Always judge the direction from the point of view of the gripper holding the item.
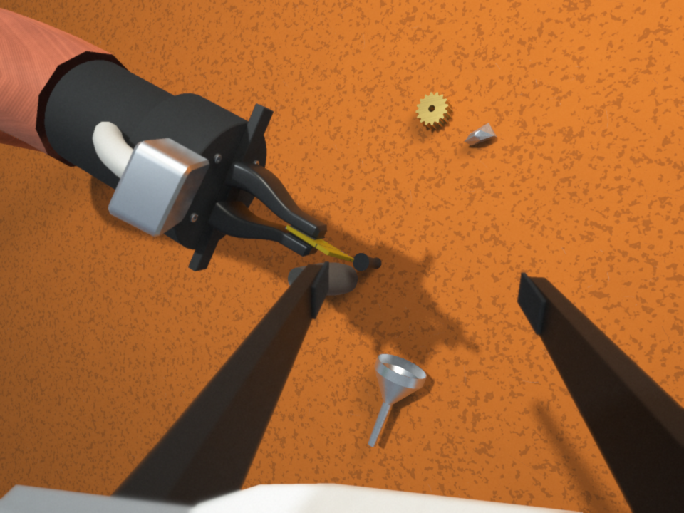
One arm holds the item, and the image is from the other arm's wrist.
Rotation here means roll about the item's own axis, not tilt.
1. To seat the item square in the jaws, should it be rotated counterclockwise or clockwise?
Clockwise
